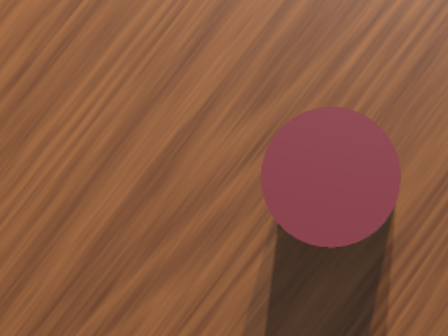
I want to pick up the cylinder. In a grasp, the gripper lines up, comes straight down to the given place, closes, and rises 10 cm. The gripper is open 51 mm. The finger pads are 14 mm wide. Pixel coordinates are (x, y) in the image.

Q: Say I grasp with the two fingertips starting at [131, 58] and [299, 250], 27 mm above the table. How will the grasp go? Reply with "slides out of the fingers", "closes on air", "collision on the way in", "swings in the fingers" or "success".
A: collision on the way in
